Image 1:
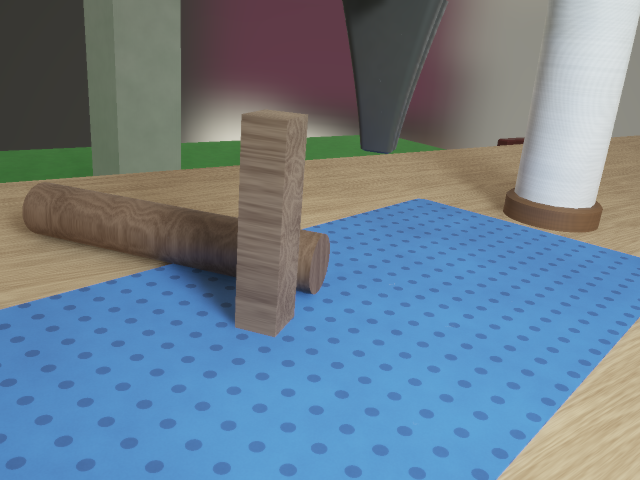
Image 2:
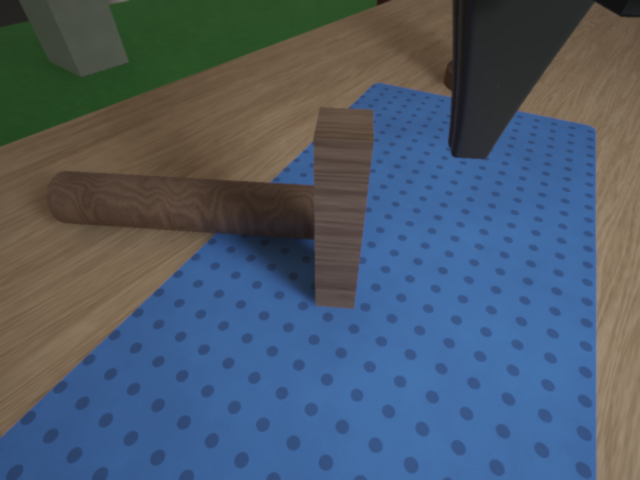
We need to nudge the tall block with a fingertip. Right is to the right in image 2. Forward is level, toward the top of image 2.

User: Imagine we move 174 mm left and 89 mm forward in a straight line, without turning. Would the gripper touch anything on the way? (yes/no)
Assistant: yes
